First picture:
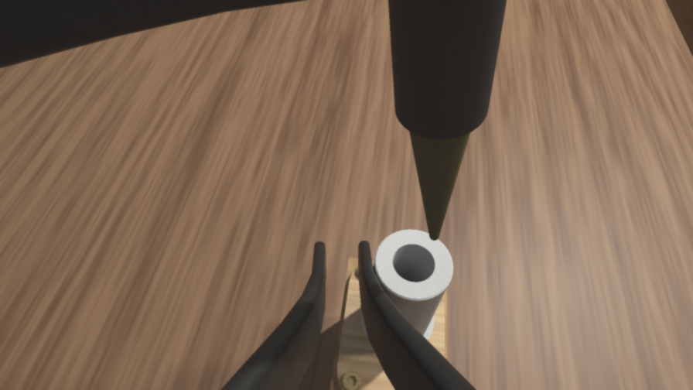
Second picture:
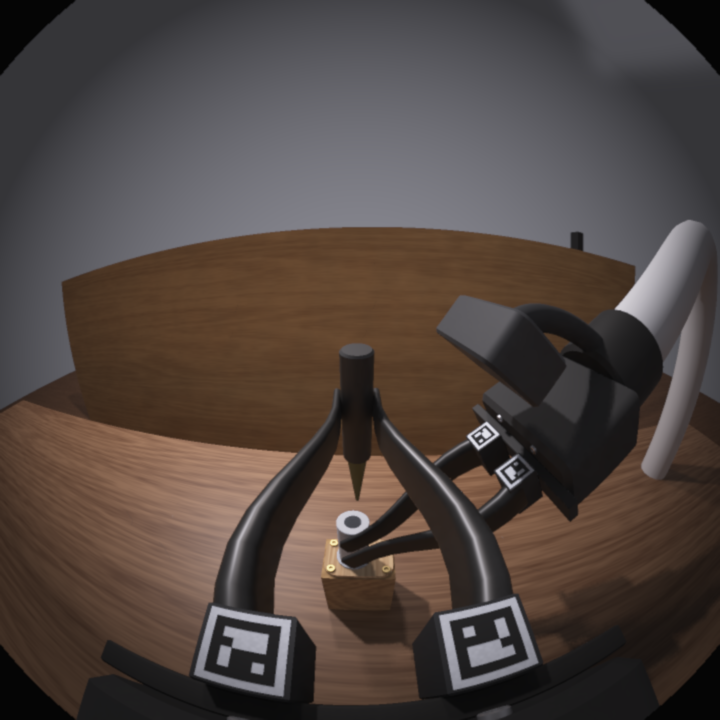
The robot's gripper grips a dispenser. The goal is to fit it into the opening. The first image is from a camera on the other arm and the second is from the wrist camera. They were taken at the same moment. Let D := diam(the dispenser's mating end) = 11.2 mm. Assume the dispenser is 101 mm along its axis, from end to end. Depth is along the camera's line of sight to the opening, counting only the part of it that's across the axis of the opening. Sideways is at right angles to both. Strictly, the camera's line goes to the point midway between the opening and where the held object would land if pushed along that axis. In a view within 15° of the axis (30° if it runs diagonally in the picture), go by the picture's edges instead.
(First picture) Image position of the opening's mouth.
[413, 262]
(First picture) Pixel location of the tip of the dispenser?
[434, 236]
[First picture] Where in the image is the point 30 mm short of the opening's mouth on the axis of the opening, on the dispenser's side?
[432, 200]
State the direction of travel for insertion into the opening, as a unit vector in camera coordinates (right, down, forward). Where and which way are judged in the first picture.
[-0.02, 0.58, 0.81]
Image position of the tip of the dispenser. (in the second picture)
[357, 499]
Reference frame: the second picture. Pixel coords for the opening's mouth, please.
[352, 521]
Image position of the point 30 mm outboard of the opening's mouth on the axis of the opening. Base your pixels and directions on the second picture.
[351, 490]
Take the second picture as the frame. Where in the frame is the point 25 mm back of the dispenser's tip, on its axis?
[357, 474]
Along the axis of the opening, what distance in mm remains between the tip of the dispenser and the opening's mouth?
20.1 mm
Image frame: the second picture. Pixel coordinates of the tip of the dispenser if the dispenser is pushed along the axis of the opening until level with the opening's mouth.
[357, 519]
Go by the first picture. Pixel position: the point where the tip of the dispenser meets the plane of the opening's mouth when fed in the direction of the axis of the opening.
[421, 273]
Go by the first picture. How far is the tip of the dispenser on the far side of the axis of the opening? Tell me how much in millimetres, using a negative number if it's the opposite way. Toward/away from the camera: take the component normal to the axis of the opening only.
-2.5
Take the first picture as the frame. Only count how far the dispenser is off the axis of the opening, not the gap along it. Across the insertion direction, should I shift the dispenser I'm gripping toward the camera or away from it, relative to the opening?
I should shift it away from the camera.
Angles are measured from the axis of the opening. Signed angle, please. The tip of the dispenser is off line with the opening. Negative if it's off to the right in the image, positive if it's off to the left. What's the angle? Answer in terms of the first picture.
-8°
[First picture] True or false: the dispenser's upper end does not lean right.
true
